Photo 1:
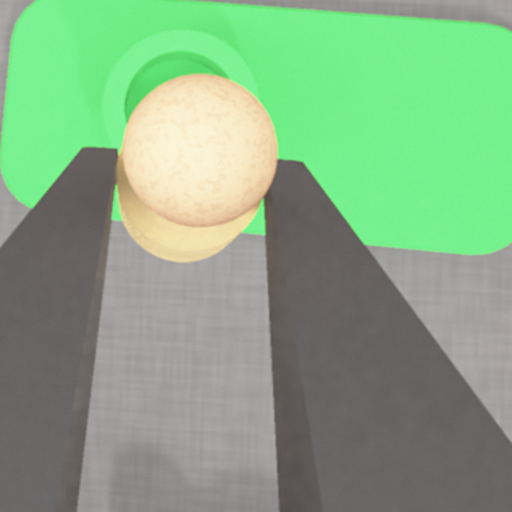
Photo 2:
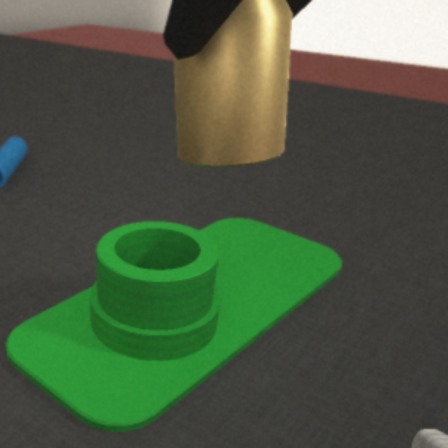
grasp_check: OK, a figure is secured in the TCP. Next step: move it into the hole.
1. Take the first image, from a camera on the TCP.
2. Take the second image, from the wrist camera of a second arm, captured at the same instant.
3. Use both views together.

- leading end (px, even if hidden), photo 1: (182, 197)
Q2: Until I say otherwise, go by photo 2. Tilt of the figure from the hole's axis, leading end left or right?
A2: right
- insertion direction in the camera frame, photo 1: [0.09, 0.07, 0.99]
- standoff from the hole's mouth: 27.4 mm
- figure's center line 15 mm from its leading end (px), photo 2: (230, 72)
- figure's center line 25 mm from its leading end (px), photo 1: (191, 172)
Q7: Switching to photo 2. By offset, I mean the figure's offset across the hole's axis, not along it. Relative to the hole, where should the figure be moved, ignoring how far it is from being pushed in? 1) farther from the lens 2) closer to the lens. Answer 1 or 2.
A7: 1
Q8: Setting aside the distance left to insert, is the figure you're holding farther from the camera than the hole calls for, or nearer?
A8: Nearer
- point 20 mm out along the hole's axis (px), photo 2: (161, 169)
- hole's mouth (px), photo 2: (157, 247)
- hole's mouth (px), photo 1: (180, 107)
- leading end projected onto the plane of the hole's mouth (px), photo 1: (177, 196)
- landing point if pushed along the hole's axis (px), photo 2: (214, 271)
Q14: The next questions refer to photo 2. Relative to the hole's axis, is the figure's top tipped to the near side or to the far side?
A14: far side
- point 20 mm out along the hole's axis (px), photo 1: (184, 97)
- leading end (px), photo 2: (229, 154)
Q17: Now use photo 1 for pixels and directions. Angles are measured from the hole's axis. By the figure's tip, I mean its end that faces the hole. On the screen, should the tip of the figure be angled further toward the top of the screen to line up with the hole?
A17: Yes
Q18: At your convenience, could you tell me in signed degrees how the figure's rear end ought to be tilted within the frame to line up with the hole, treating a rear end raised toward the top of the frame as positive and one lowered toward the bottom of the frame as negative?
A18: -8°
